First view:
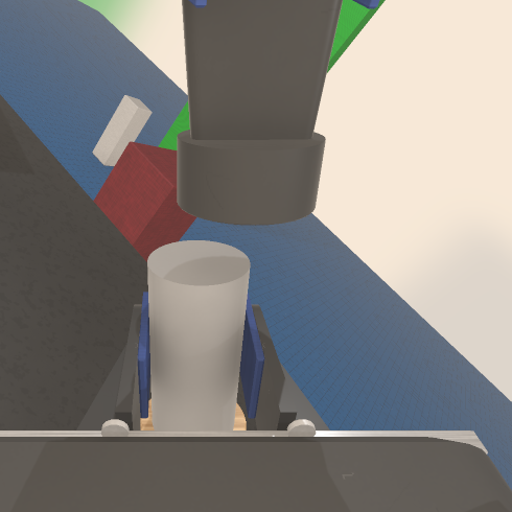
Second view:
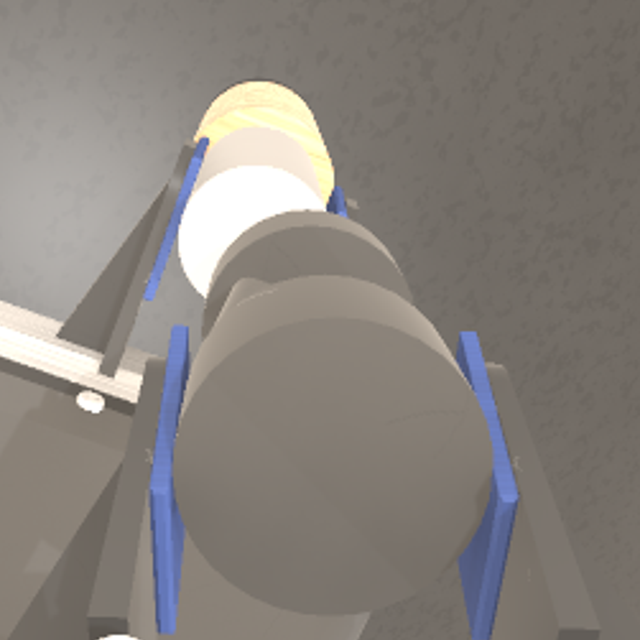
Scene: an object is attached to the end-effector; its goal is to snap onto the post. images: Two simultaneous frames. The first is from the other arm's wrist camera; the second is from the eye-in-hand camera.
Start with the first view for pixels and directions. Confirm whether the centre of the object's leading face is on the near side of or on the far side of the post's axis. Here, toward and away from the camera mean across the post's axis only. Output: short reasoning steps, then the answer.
The first view: leading end at [244, 202], post at [198, 260]
The second view: leading end at [305, 307], post at [255, 242]
Let g be the gap along the axis, d the offset away from the first view's camera, and s the offset to the right in the first view
s ≈ 9.9 mm
In the first view it looks 13.2 mm out along the axis: 0.9 g + 0.44 d - 0.02 s = 13.2
In the second view it looks 9.6 mm out along the axis: 0.22 g - 0.88 d + 0.42 s = 9.6
Solving: g = 16.0 mm, d = -2.2 mm
=> near side
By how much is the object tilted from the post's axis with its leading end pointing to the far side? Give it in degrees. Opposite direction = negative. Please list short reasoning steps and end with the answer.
If it were straight, the object would be seen about 71° from end-on
It's seen about 73° from end-on
Its tail end leans 73 - 71 = 2° to the far side, so its leading end points to the near side
=> -2
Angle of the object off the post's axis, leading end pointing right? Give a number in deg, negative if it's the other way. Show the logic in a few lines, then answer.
Leading end at [244, 202]
30 mm back along its center line: [256, 47]
If it were straight, that would be at [258, 47]
The difference has a component of 1.7 px left
At about 5.39 px/mm, that's 1.7 / 5.39 = 0.3 mm
Its tail end leans asin(0.3 / 30) = 1° that way, so its leading end points right
=> 1
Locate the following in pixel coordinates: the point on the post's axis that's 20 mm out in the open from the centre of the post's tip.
[201, 180]
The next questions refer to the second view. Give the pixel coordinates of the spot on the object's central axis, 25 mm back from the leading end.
[313, 355]
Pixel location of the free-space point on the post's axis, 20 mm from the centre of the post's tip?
[254, 272]
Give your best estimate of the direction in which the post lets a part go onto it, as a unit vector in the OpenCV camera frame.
[0.01, -0.30, 0.95]
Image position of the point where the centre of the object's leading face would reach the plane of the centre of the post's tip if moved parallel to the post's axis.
[302, 281]
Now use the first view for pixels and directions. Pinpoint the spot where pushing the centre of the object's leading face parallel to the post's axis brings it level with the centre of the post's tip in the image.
[239, 267]
